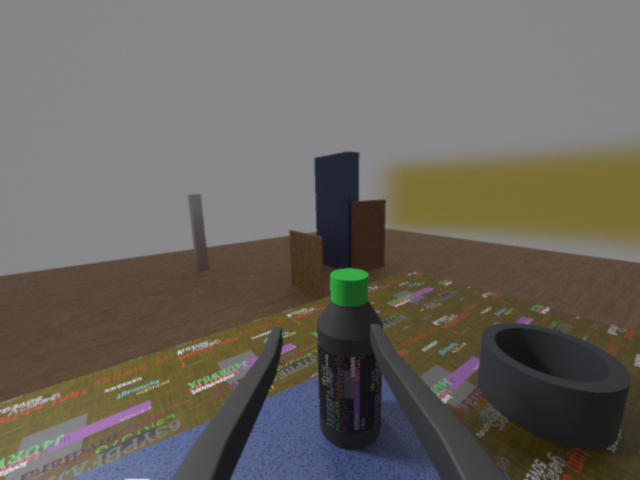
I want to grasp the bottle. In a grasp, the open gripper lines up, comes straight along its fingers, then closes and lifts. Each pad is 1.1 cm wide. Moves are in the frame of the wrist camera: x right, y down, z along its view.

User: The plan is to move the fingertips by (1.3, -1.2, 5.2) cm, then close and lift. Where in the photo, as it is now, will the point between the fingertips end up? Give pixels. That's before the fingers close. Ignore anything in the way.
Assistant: (342, 294)

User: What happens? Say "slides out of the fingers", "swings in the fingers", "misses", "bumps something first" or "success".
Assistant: success

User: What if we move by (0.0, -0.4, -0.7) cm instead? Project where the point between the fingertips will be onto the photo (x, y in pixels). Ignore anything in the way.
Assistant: (326, 331)

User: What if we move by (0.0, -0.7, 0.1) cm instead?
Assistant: (326, 321)
